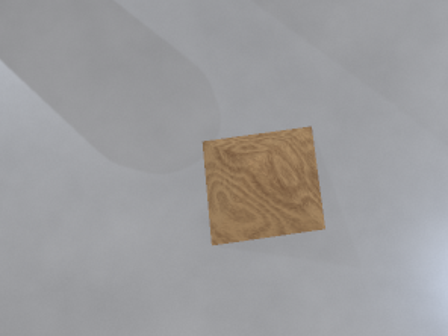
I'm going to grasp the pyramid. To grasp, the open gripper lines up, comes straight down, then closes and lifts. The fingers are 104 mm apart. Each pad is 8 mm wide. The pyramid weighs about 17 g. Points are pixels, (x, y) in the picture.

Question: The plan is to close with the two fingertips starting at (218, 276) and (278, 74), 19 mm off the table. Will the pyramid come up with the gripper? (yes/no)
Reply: no
